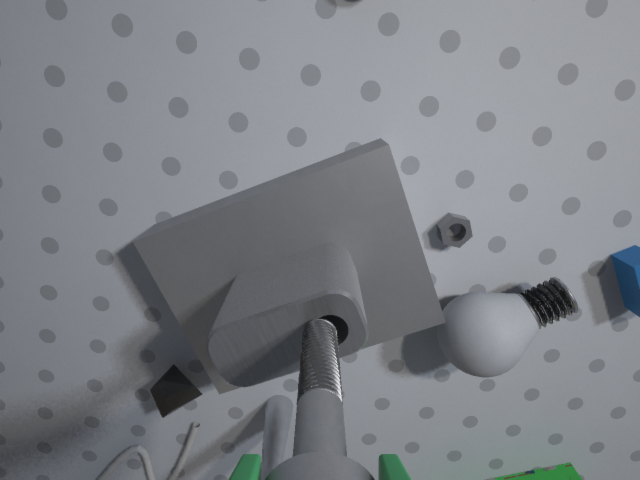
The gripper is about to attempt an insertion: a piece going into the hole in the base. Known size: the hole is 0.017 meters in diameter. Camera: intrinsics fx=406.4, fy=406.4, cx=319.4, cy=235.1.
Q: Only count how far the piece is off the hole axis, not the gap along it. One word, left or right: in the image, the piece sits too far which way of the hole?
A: left
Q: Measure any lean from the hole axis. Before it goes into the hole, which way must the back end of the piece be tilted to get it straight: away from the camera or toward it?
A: The back end must be tilted 5° away from the camera.
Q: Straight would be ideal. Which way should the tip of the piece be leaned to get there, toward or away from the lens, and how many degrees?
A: Toward the lens, 5°
